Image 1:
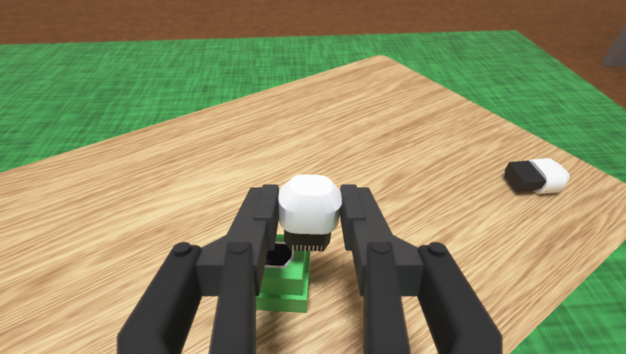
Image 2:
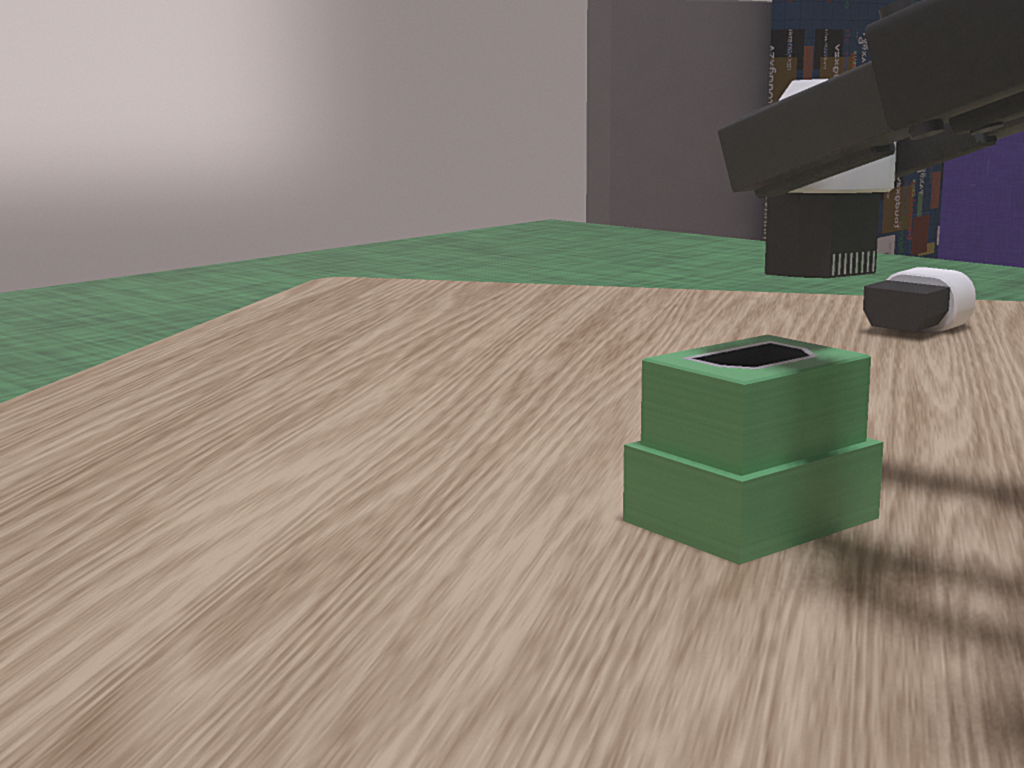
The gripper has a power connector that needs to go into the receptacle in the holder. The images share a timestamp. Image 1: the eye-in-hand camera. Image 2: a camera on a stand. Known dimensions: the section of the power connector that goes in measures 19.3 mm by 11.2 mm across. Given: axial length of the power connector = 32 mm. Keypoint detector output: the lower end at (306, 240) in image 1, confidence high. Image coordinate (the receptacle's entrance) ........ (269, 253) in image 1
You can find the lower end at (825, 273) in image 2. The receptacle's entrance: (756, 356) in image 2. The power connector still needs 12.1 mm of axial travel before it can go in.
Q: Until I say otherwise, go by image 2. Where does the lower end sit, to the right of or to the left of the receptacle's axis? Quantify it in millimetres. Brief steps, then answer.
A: Lower end at (825, 273), receptacle at (756, 356)
Gap along the axis ≈ 12.1 mm
Pushed straight in, it lands at (822, 342)
Its miss has a component of 64.8 px to the right
Scale that way ≈ 5.98 px/mm
Offset = 64.8 / 5.98 = 10.8 mm
Answer: Right, 10.8 mm

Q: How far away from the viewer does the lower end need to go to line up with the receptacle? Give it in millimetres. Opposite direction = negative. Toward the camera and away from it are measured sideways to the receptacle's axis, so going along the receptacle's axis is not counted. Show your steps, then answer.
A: Image 2: lower end at (825, 273), receptacle at (756, 356)
Image 1: lower end at (306, 240), receptacle at (269, 253)
Let g be the gap along the axis, d the offset away from image 2's camera, and s the offset to the right in image 2
s ≈ 10.8 mm
In image 2 it looks 14.5 mm out along the axis: 0.98 g + 0.21 d - 0.01 s = 14.5
In image 1 it looks 16.2 mm across the axis (right is positive): 0.91 d + 0.41 s = 16.2
Solving: g = 12.1 mm, d = 12.9 mm
Answer: -12.9

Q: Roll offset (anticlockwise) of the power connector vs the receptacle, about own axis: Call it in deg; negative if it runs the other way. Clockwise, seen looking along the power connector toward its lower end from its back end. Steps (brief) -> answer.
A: Across its lower end, its midline runs from (798, 271) to (853, 276)
Matched to the receptacle, that would run from (800, 271) to (851, 276)
So it's rolled about 4° anticlockwise
Answer: 4

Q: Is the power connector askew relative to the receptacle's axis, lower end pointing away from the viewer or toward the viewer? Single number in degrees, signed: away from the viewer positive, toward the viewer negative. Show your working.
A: If it were straight, the power connector would be seen about 81° from end-on
It's seen about 85° from end-on
Its back end leans 85 - 81 = 4° away from the viewer, so its lower end points toward the viewer
Answer: -4
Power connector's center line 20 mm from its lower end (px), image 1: (309, 208)
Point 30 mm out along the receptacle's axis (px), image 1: (263, 211)
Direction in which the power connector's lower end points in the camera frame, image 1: [-0.05, 0.74, 0.67]
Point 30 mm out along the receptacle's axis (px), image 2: (763, 175)
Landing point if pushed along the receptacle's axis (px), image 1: (307, 255)
